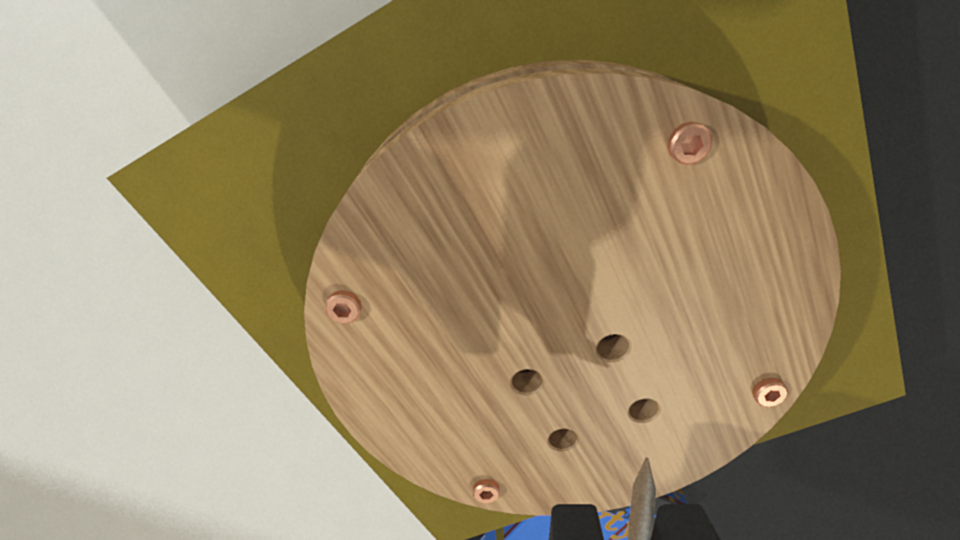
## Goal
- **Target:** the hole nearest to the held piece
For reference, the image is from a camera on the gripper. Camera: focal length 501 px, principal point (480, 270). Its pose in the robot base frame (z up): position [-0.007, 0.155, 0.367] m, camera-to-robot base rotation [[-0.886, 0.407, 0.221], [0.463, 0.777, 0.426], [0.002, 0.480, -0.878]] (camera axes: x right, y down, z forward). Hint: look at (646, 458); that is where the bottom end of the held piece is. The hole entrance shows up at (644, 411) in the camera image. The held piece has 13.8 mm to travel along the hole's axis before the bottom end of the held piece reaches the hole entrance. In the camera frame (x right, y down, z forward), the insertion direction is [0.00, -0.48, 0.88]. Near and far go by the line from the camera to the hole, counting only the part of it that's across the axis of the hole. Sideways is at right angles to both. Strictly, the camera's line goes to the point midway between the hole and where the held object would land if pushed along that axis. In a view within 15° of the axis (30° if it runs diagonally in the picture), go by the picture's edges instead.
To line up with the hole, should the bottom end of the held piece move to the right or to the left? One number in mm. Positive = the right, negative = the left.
3.0
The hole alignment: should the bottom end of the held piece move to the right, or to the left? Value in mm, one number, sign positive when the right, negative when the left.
3.0
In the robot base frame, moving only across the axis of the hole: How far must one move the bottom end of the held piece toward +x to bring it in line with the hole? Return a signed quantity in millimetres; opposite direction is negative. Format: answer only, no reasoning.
-2.8
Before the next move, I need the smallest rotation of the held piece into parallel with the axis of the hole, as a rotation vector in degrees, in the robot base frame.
[1, -22, 0]
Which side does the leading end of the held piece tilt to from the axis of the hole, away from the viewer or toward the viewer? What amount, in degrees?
Toward, 3 degrees
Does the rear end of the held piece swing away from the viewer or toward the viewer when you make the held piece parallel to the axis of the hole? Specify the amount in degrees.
Toward, 3 degrees
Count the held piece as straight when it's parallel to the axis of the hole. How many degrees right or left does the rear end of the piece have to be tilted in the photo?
22° right.
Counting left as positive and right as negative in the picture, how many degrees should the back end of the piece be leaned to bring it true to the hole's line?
-22°
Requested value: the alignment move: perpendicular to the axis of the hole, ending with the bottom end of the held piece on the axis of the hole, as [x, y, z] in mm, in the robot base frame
[-2.8, 2.2, 0.0]
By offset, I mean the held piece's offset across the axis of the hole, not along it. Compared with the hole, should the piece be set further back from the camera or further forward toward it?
Further back
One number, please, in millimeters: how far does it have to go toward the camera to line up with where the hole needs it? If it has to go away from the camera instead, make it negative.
-2.0 mm
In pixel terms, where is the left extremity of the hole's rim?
(629, 415)
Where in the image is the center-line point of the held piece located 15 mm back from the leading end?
(640, 532)
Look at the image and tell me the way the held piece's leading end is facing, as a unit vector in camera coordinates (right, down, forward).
[0.32, -0.61, 0.73]
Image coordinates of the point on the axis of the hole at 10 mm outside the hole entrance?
(658, 445)
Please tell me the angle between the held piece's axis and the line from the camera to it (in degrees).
57 degrees
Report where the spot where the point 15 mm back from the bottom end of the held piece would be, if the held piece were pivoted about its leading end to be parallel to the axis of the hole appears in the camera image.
(672, 527)
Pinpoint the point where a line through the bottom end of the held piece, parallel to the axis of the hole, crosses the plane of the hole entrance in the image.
(628, 408)
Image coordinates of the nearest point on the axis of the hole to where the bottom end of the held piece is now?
(664, 460)
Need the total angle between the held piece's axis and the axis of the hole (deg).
22 degrees
